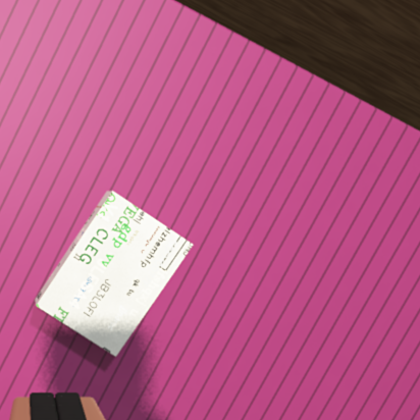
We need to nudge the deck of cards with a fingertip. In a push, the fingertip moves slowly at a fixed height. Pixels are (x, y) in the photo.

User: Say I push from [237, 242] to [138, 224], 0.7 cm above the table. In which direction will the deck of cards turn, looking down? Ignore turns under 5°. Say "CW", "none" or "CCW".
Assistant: CCW
